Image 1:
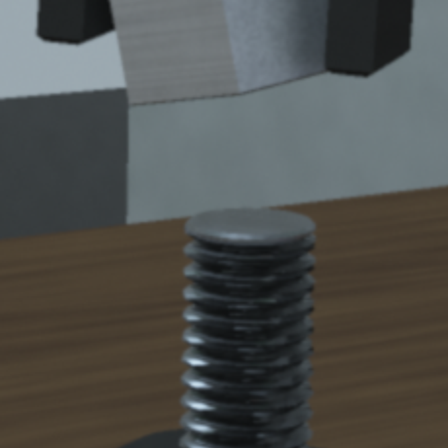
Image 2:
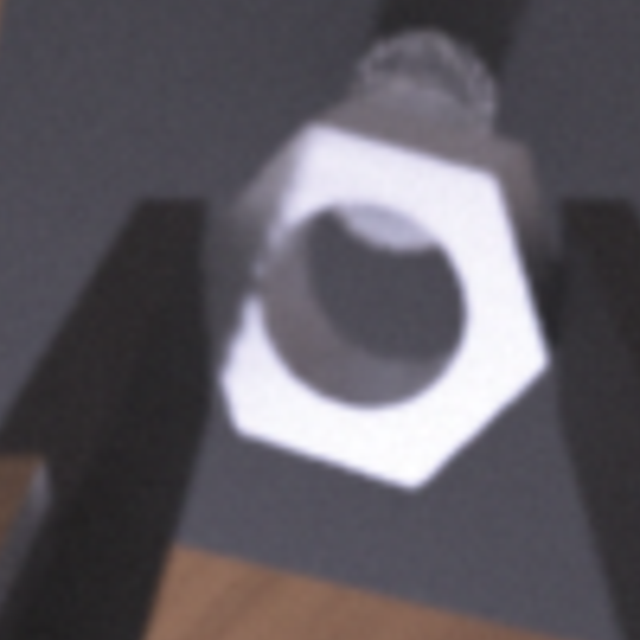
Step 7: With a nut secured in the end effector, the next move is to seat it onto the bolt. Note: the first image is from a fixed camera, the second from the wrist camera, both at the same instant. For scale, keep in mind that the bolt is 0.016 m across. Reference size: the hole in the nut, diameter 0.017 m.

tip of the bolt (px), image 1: (250, 221)
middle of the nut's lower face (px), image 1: (242, 77)
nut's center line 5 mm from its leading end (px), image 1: (234, 35)
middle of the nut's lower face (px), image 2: (403, 265)
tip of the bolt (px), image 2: (408, 169)
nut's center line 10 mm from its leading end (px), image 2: (373, 296)
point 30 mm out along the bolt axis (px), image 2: (395, 237)
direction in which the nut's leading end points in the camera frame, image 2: [0.24, -0.26, 0.93]
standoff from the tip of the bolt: 17.9 mm
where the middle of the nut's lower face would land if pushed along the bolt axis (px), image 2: (409, 223)
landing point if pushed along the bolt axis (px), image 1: (239, 229)

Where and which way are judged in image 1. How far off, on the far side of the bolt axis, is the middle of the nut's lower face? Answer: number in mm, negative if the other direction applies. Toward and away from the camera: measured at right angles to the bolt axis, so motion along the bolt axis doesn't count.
-4.8

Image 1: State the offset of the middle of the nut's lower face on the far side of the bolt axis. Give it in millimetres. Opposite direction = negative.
-4.8

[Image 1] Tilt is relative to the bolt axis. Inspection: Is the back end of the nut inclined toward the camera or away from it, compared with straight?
The back end is inclined 2° away from the camera.

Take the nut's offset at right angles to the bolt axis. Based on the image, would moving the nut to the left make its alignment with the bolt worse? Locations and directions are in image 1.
Yes

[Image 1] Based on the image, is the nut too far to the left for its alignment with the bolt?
Yes

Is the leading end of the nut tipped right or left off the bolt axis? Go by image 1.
right

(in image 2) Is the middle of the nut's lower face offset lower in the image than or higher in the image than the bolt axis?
lower
